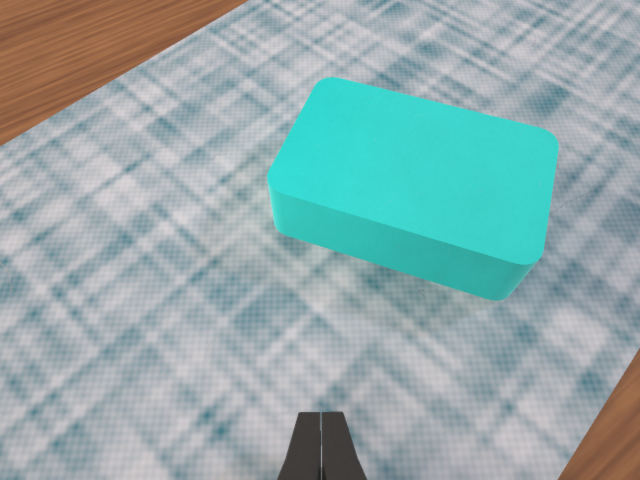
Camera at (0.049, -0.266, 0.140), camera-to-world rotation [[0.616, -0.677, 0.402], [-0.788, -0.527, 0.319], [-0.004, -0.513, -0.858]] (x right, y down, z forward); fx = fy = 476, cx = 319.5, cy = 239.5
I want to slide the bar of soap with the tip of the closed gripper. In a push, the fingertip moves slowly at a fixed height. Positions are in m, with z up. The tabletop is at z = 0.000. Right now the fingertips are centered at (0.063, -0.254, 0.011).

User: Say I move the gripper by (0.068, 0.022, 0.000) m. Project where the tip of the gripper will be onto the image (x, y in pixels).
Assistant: (395, 218)

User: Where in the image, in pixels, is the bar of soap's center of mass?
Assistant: (409, 182)

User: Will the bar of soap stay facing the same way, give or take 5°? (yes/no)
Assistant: yes
